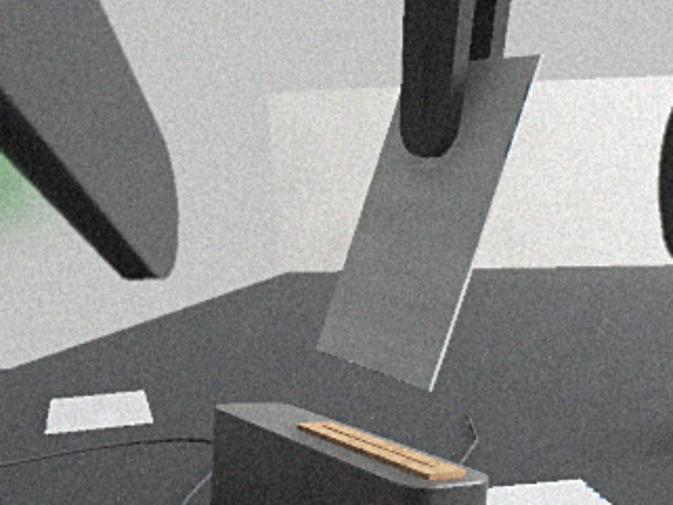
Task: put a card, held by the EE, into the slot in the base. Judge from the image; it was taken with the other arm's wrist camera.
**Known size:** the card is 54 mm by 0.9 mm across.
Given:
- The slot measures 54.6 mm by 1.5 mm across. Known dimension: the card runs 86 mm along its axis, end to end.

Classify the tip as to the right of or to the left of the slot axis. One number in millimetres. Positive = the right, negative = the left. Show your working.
Tip at (368, 369), slot at (373, 444)
Gap along the axis ≈ 20.6 mm
Pushed straight in, it lands at (363, 443)
Its miss has a component of 9.7 px to the left
Scale that way ≈ 3.66 px/mm
Offset = 9.7 / 3.66 = 2.7 mm
Answer: -2.7
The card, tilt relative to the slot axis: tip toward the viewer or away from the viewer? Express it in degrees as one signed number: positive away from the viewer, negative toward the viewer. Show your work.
If it were straight, the card would be seen about 83° from end-on
It's seen about 89° from end-on
Its rear end leans 89 - 83 = 6° away from the viewer, so its tip points toward the viewer
Answer: -6
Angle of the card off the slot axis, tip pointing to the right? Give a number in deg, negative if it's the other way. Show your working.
Tip at (368, 369)
50 mm back along its center line: (427, 191)
If it were straight, that would be at (382, 178)
The difference has a component of 46.3 px to the right
At about 3.79 px/mm, that's 46.3 / 3.79 = 12.2 mm
Its rear end leans asin(12.2 / 50) = 14° that way, so its tip points to the left
Answer: -14
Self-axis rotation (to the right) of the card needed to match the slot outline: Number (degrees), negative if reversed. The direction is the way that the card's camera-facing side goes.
-2
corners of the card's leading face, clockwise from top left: (318, 350), (320, 351), (428, 390), (425, 389)
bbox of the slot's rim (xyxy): [321, 426, 434, 466]
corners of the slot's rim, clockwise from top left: (321, 426), (326, 426), (434, 466), (429, 466)
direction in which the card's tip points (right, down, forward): [-0.32, 0.95, 0.05]
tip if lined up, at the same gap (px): (378, 370)
